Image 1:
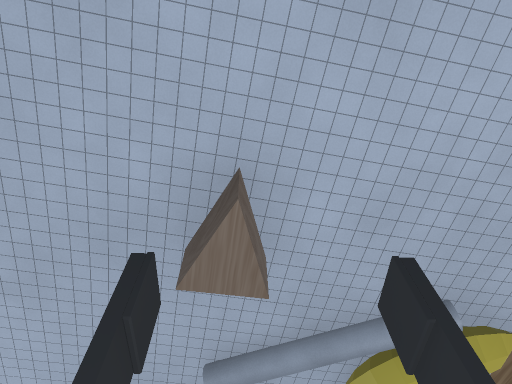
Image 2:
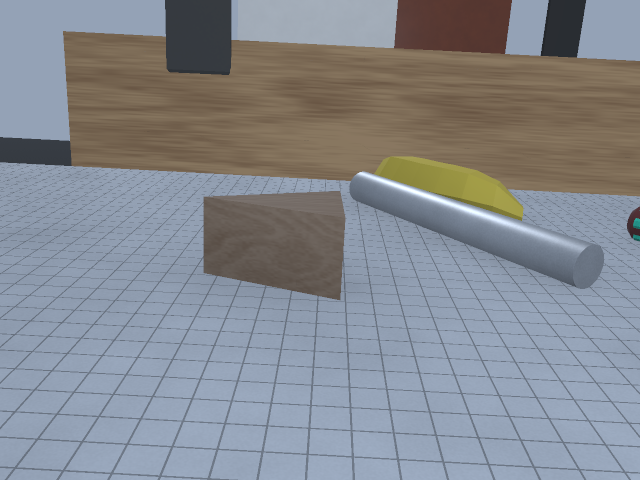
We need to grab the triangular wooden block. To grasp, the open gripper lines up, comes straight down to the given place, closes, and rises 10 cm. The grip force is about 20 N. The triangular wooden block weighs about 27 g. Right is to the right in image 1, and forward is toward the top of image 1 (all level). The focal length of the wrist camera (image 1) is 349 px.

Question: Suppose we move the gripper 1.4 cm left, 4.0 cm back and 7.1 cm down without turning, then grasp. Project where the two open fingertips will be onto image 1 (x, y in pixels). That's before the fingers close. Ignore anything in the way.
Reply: [171, 243] and [300, 245]

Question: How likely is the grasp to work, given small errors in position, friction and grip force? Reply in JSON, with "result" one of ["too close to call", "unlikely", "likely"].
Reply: {"result": "likely"}

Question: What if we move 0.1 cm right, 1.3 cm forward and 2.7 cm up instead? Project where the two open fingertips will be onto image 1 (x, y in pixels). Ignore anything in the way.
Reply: [125, 319] and [439, 322]

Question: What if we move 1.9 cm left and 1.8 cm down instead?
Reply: [115, 243] and [314, 247]
